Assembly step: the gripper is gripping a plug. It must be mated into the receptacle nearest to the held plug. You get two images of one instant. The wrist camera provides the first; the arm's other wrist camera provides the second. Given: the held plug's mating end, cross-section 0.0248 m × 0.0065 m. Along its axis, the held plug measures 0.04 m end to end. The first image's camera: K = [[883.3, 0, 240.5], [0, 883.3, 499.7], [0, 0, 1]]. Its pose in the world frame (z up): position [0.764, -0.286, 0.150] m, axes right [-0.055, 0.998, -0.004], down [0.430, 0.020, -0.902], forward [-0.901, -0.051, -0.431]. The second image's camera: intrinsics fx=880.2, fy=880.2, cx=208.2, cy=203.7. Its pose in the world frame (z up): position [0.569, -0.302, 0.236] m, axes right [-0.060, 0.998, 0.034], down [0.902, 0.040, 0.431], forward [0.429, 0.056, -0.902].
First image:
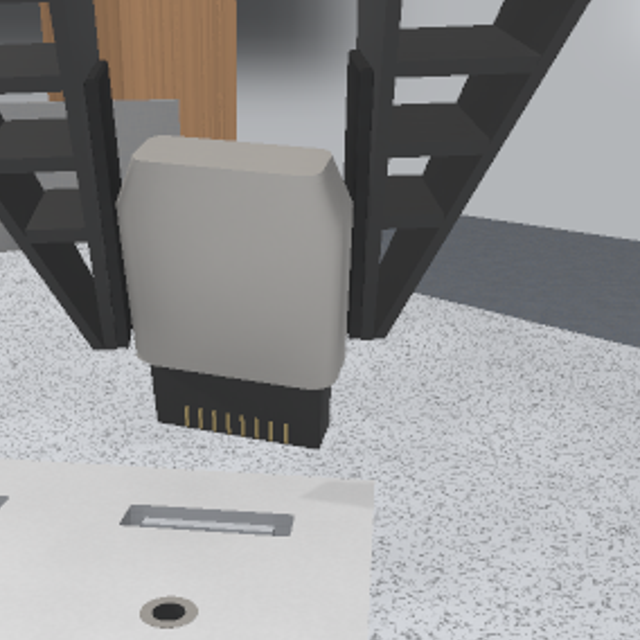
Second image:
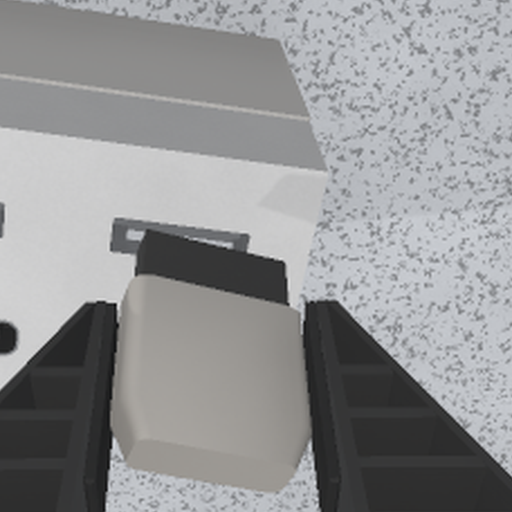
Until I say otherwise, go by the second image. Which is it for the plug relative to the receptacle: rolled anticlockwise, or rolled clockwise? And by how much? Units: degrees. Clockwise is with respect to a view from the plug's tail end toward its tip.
clockwise, 9°
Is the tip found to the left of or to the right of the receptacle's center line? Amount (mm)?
right, 5.5 mm
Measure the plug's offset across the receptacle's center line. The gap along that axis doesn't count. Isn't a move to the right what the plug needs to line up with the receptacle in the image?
No
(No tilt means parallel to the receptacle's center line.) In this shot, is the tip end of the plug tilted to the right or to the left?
It's tilted to the right.
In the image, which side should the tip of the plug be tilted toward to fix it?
Left
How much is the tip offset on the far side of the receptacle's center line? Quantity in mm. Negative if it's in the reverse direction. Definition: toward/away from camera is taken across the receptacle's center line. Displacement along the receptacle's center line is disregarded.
-4.3
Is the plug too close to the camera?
Yes.
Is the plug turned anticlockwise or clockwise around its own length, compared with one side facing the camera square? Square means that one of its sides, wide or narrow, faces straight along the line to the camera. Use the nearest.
clockwise
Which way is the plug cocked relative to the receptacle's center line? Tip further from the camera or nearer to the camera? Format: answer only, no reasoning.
nearer
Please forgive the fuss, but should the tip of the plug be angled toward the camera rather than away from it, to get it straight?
No
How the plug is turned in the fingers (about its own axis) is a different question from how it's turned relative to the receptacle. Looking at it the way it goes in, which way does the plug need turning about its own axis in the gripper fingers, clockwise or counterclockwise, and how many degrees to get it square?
19° counterclockwise
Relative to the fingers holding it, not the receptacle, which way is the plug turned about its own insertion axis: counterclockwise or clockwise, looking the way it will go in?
Clockwise
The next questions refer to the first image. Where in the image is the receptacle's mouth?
(207, 519)
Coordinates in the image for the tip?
(242, 423)
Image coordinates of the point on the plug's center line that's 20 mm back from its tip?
(237, 304)
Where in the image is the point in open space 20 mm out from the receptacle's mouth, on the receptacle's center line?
(204, 392)
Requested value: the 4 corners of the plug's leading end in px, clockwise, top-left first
(172, 398), (329, 424), (319, 451), (156, 423)
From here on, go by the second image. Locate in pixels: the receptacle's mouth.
(179, 243)
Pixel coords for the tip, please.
(211, 257)
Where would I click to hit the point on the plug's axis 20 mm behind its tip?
(211, 351)
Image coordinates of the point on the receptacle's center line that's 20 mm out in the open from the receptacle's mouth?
(180, 299)
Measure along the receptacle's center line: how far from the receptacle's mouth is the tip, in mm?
13.6 mm
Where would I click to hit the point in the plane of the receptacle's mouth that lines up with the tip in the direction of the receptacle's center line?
(208, 221)
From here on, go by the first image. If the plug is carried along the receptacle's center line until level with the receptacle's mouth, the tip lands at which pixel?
(243, 506)
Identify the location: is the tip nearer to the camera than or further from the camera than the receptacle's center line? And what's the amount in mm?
further, 4.4 mm
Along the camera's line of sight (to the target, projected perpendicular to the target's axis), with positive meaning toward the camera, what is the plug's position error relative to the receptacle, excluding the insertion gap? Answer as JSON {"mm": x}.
{"mm": -4.4}
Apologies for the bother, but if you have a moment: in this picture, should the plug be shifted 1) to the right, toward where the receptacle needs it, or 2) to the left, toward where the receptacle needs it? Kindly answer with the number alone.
2
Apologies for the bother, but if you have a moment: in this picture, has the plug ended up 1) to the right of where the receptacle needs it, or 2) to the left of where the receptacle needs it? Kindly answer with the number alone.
1
